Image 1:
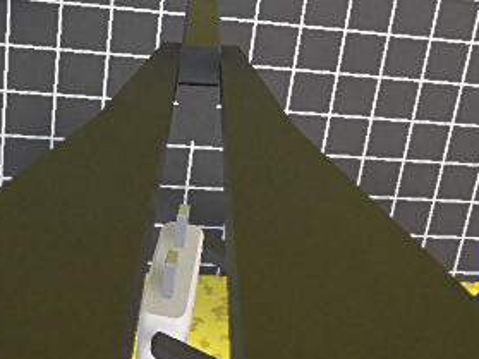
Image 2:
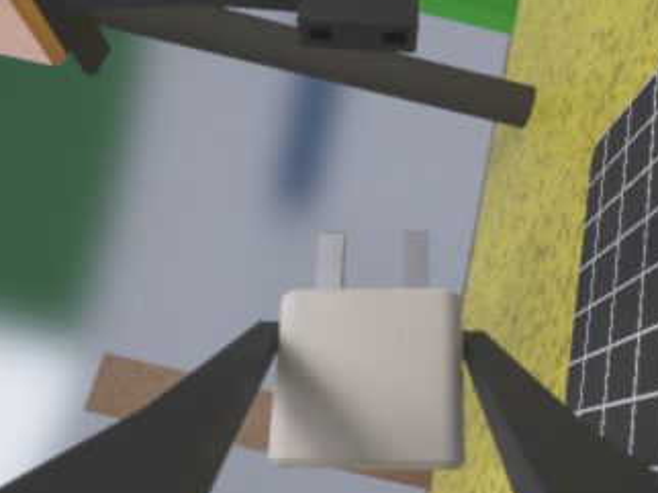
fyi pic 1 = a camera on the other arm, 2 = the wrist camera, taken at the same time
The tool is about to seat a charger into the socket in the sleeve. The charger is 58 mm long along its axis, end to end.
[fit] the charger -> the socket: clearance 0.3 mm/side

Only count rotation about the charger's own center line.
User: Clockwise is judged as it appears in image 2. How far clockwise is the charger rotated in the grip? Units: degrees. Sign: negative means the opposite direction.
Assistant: -7
